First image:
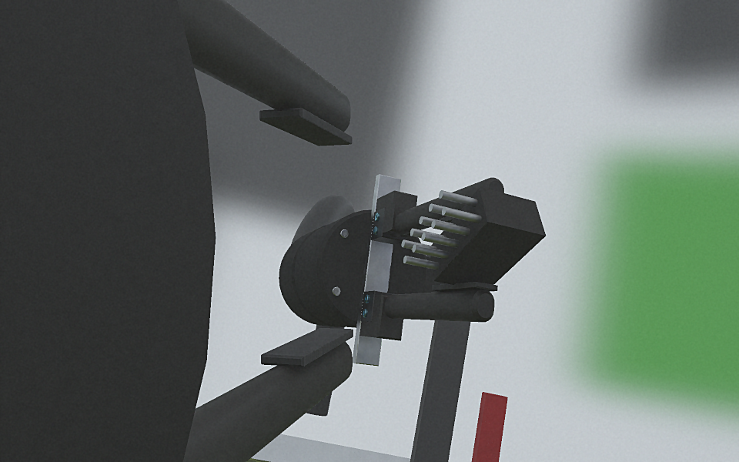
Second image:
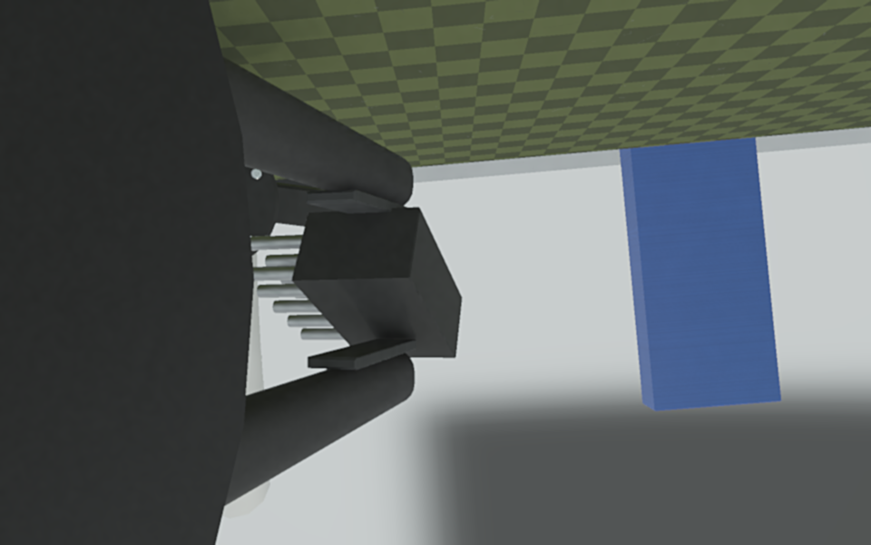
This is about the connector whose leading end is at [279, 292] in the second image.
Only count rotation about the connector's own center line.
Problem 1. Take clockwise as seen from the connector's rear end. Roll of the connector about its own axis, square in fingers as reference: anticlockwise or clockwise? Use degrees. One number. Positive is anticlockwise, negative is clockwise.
-29
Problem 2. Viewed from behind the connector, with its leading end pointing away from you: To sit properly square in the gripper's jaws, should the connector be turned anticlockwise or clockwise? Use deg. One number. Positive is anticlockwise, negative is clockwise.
29
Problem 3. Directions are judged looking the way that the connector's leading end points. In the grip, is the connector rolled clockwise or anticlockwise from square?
clockwise
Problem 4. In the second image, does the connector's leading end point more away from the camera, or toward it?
away
